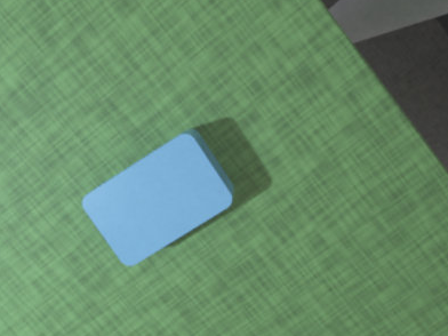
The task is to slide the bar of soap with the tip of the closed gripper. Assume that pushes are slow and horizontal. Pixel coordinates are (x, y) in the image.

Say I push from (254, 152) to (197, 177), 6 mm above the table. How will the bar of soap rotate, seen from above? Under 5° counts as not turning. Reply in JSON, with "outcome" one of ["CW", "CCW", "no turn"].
{"outcome": "no turn"}
